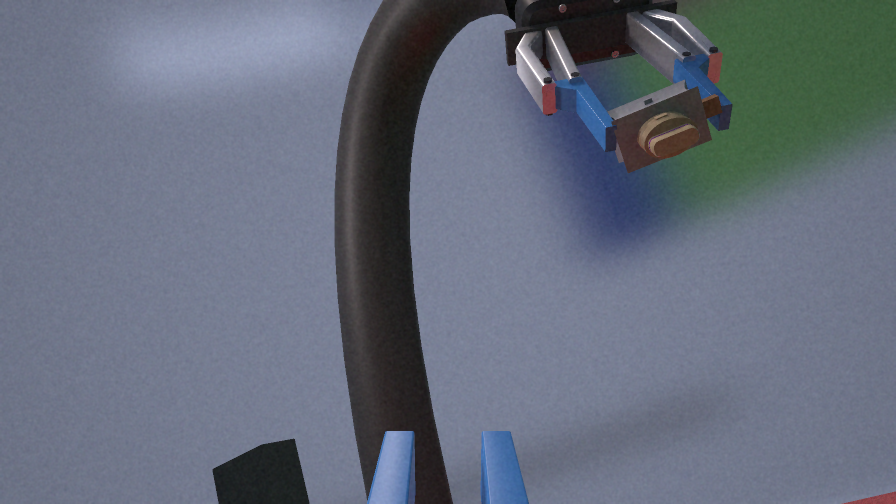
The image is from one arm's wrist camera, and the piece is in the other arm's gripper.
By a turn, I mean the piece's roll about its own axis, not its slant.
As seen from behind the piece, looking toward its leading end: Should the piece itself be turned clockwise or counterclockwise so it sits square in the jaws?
counterclockwise

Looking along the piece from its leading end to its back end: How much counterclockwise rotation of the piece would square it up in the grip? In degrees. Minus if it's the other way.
-14

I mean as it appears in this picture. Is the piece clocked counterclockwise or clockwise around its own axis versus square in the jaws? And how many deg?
14° counterclockwise

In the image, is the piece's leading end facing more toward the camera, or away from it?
toward
